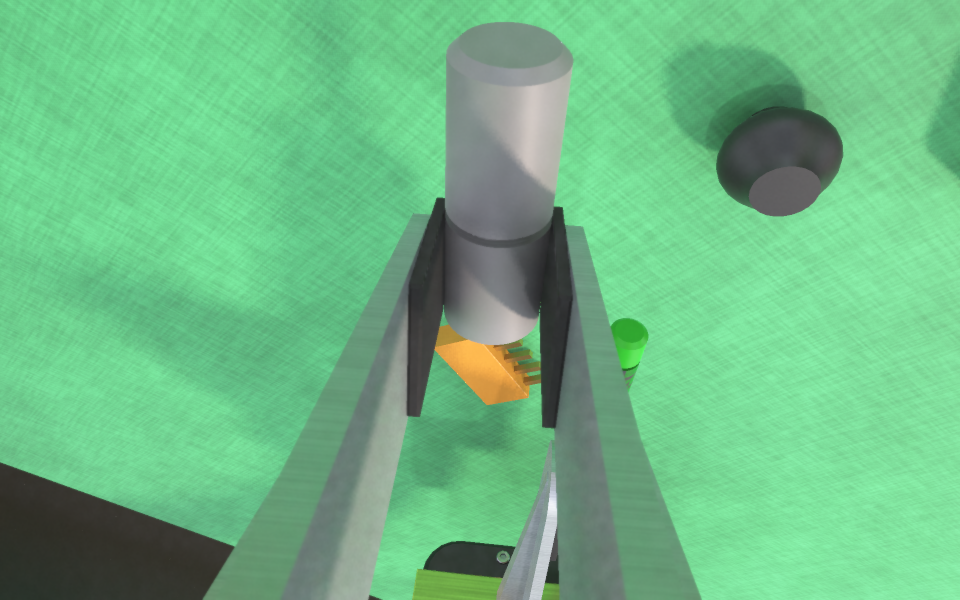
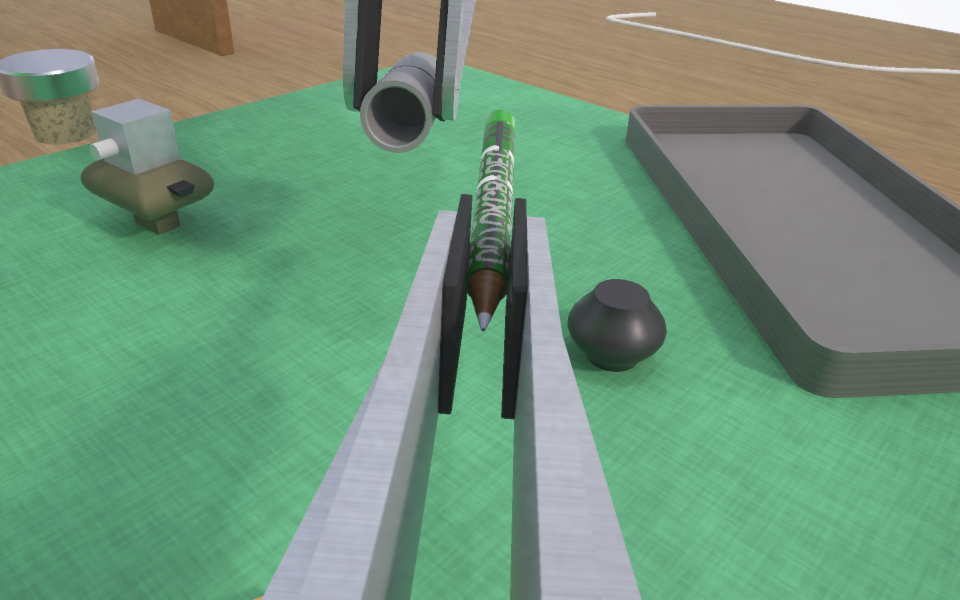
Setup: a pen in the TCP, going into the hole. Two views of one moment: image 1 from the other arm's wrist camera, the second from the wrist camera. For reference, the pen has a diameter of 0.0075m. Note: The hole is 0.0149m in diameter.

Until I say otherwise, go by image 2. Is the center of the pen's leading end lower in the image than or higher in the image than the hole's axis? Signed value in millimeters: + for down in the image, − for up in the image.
0.7
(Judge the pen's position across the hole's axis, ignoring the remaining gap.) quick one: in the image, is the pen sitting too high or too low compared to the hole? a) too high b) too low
b
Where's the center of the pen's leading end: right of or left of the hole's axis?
Right
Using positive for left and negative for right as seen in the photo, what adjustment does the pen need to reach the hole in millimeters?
+26.7 mm
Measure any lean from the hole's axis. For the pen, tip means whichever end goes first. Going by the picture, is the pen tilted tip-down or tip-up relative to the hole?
tip-up
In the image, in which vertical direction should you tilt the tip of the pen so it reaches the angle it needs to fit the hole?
Down
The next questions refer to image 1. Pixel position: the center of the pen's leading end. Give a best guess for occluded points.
(629, 330)
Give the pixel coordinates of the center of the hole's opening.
(491, 309)
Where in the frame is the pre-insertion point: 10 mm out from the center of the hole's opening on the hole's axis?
(489, 344)
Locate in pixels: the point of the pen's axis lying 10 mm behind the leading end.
(620, 358)
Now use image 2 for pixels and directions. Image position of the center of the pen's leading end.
(500, 122)
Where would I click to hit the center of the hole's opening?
(395, 117)
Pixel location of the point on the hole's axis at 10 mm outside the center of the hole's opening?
(389, 126)
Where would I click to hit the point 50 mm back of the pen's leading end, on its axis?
(492, 218)
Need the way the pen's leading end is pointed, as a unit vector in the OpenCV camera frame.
[0.05, -0.57, 0.82]
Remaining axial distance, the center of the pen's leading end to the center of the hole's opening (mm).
1.2 mm
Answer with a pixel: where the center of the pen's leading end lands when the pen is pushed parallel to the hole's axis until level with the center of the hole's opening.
(500, 121)
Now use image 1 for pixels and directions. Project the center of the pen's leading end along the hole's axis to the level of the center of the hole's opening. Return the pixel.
(631, 326)
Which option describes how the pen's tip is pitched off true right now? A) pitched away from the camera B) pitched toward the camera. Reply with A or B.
B
